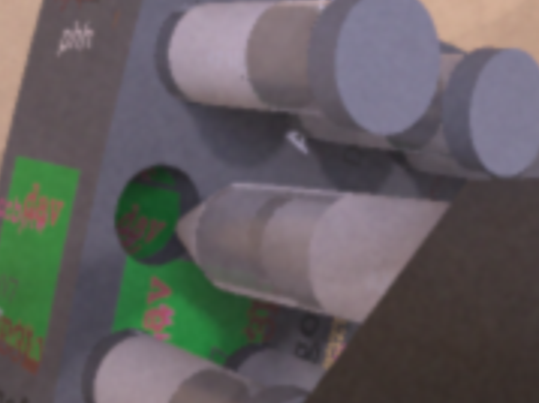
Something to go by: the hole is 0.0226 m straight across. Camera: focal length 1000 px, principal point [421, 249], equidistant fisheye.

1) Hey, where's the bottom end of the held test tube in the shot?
[187, 228]
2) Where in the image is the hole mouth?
[159, 215]
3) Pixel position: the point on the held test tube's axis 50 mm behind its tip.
[343, 254]
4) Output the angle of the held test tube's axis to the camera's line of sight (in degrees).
34°
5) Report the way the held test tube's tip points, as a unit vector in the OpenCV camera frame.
[-0.72, -0.11, 0.68]
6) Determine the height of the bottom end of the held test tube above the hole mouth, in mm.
8.0 mm
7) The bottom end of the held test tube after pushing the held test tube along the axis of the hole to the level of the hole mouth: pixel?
[167, 223]
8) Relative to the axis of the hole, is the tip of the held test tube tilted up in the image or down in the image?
Down
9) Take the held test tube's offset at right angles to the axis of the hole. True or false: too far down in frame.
True
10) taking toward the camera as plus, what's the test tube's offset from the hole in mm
-2.6 mm
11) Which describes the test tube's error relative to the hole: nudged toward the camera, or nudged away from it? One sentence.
It's nudged away from the camera.
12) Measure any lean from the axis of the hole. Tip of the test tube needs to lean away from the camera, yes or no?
No
